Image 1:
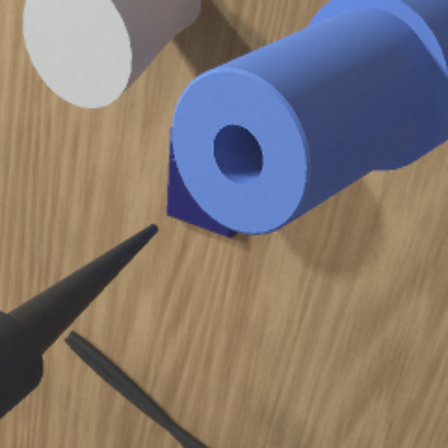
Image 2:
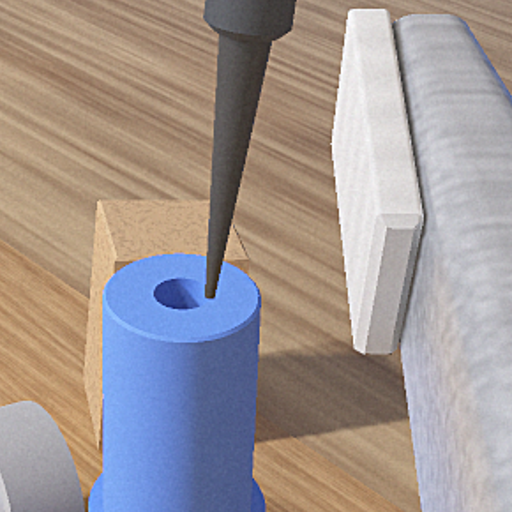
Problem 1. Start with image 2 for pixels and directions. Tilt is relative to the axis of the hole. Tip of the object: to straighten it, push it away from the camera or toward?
Away
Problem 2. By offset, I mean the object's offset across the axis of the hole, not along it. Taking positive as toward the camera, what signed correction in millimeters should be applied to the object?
-11.2 mm
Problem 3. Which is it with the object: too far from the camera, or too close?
Too close to the camera, 11.2 mm.
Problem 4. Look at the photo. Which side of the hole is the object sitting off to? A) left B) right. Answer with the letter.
B
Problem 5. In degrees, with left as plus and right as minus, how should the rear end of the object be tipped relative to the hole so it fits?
+5°
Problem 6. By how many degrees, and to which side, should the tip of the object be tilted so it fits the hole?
5° to the right
